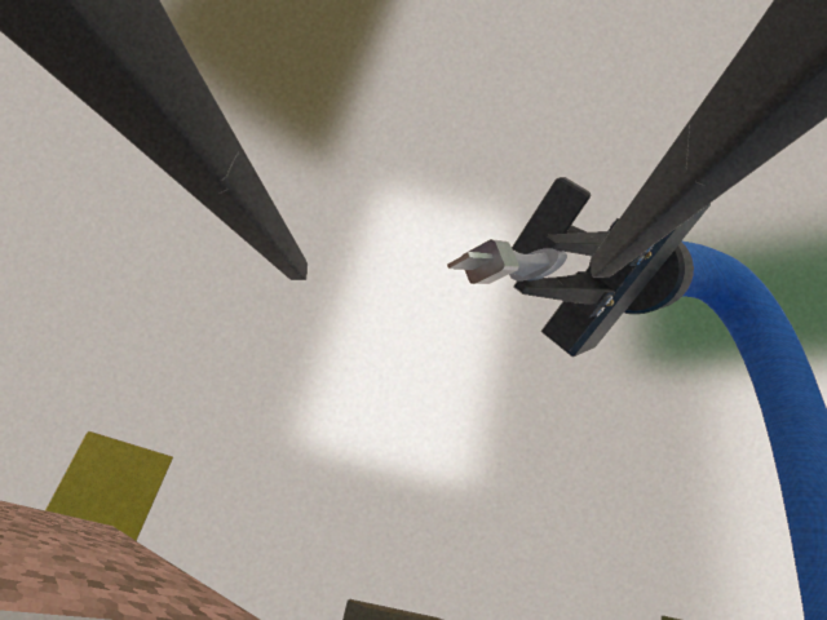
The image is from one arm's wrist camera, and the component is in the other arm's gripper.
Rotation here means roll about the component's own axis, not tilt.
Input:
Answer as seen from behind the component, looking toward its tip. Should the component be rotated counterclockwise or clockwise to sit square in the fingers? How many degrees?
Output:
clockwise, 29.9 deg

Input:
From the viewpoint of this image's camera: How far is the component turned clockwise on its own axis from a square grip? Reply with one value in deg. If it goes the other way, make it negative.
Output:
29.9

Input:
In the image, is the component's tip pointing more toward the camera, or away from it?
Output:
toward
